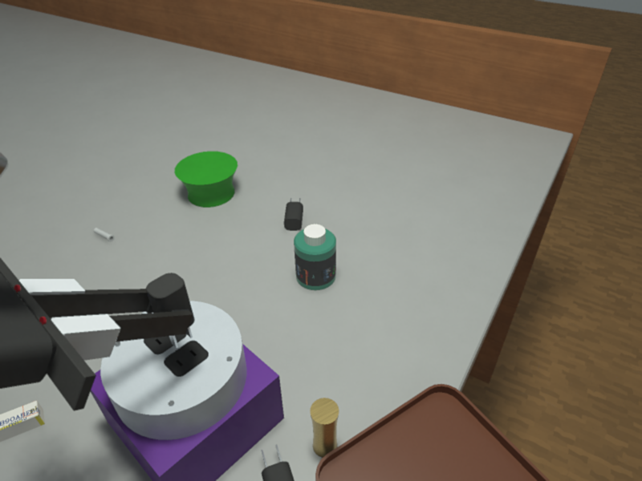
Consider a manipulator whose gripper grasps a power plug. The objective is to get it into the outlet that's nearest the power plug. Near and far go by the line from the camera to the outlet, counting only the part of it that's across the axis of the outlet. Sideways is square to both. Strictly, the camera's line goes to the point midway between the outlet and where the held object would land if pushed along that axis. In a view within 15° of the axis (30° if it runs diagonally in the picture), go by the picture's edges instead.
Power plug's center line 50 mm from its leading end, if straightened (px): (168, 295)

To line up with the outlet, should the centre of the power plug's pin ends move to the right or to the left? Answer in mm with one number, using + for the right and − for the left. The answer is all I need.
-1.0
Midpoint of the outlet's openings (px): (186, 357)
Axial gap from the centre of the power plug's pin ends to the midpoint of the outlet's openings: 20.2 mm
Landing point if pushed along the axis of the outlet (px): (187, 357)
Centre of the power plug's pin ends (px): (182, 340)

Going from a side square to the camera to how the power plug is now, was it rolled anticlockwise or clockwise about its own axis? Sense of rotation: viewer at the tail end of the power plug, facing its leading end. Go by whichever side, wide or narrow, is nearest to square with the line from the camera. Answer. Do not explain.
Anticlockwise

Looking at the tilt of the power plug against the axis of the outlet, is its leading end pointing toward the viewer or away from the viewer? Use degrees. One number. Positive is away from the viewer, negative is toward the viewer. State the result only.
-4

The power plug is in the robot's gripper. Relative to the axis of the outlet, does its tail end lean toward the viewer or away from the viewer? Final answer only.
Away
